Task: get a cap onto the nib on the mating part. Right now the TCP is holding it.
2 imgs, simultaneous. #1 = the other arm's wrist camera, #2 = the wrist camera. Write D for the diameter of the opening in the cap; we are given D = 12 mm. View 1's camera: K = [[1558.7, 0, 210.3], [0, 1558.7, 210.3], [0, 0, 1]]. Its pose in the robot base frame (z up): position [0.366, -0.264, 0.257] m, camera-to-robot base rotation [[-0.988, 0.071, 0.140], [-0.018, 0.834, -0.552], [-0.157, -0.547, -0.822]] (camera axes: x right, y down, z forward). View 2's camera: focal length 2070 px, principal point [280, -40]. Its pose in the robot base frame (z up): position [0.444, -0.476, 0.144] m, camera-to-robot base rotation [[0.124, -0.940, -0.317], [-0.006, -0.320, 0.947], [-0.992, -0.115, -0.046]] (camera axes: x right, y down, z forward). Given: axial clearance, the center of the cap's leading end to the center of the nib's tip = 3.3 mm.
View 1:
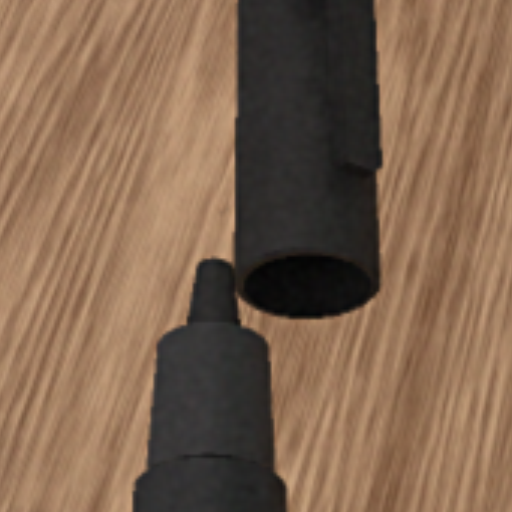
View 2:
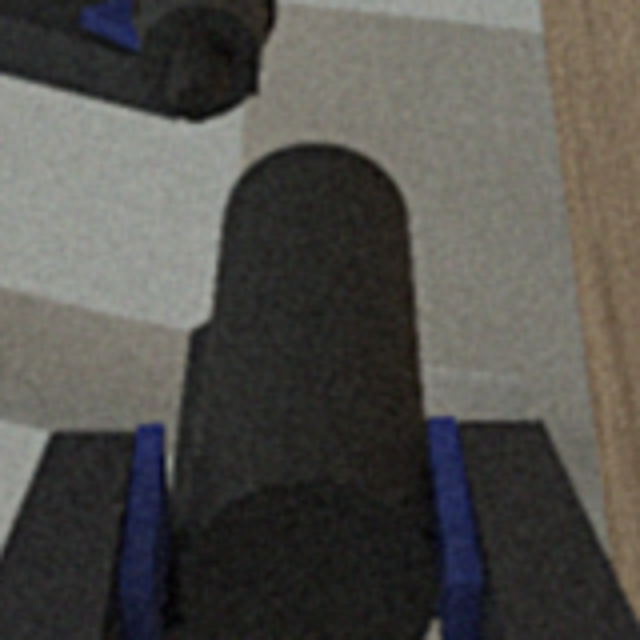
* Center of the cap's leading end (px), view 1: [307, 286]
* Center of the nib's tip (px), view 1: [214, 267]
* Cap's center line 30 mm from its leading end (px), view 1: [303, 33]
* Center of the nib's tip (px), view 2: [195, 104]
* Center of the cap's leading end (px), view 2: [315, 226]
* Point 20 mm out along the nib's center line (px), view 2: [185, 224]
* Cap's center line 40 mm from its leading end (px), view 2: [309, 550]
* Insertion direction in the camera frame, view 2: [-0.01, -0.32, 0.95]
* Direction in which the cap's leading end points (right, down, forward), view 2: [0.02, -0.32, 0.95]
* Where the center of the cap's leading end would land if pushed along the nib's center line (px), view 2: [314, 207]
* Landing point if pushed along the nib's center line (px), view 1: [308, 317]
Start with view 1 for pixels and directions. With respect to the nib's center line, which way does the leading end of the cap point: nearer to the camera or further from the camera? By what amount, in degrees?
Further, 2°
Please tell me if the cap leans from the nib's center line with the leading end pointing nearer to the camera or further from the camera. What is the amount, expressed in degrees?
Further, 2°
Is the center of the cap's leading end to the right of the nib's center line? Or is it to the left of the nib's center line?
Right
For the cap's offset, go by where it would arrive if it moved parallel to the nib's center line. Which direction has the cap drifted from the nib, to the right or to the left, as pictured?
It has drifted to the right.
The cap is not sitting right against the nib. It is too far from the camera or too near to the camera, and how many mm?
Too far from the camera, by 8.7 mm.
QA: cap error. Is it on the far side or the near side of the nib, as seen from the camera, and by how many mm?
Far side, 8.7 mm
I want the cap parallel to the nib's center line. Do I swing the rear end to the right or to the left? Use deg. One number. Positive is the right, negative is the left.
0
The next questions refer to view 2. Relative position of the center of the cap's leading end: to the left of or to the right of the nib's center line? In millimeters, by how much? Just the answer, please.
Right, 8.9 mm
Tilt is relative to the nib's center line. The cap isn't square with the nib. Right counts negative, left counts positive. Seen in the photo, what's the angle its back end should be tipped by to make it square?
-2°
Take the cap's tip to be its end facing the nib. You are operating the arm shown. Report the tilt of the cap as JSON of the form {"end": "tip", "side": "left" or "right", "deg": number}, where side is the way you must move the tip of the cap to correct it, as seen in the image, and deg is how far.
{"end": "tip", "side": "left", "deg": 2}
